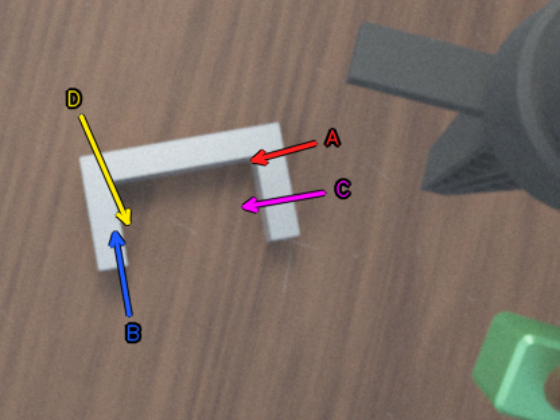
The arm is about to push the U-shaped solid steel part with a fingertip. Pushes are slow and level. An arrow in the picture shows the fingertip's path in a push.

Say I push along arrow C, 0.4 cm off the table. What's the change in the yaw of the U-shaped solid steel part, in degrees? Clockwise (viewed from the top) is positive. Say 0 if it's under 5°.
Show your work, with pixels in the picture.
The push goes from [323, 192] to [244, 206].
In the picture, it goes mostly left.
The center of mass is at [185, 182].
The push's line passes below the center of mass.
Pushing left, below the center of mass, turns it clockwise.
Answer: 11
